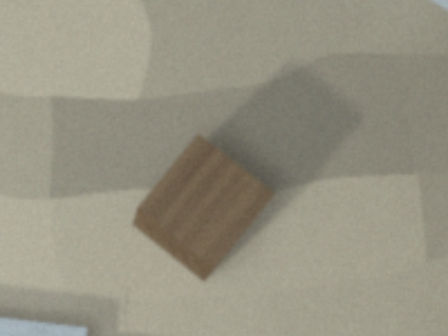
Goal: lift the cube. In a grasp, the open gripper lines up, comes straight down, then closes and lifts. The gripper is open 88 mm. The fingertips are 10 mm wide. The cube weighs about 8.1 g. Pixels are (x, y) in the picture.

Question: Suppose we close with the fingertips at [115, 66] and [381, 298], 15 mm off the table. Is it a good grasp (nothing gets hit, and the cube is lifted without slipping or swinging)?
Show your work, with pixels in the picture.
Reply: Way in: clear.
The fingers overlap it by 9 mm from their tips.
Width at the pads: 23 mm
Once gripped, the pads press on it head-on.
Weight: about 8.1 g
Center of mass: [201, 209], 11 mm horizontally from the middle of where it's gripped
The pads can hold that.
Answer: Yes
